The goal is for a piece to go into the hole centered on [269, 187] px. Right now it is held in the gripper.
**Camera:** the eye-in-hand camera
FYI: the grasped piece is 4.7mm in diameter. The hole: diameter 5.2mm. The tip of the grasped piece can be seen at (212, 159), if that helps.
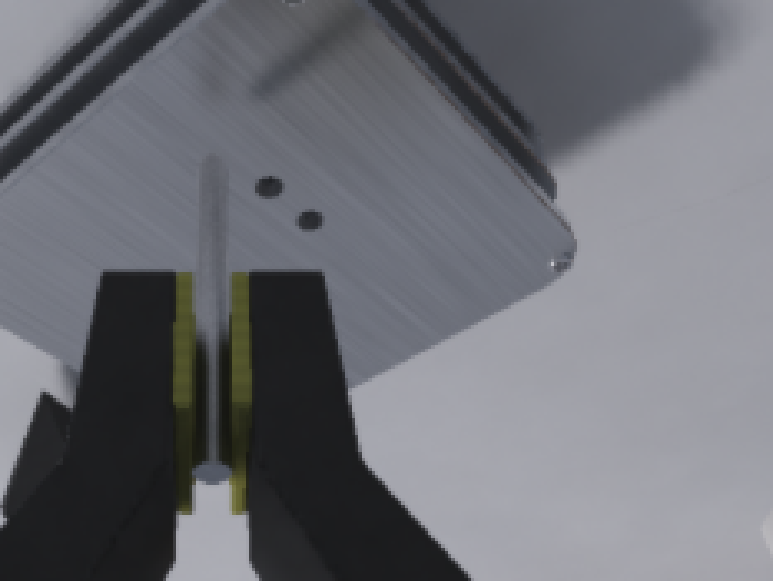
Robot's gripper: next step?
Tilt the piece's rear end 3 degrees away from the viewer, pivoting on its tip. Shift the piece 10 mm to the right and 14 mm away from the viewer. Then push it straight in.
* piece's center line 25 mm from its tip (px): (212, 264)
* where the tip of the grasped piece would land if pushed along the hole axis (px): (211, 127)
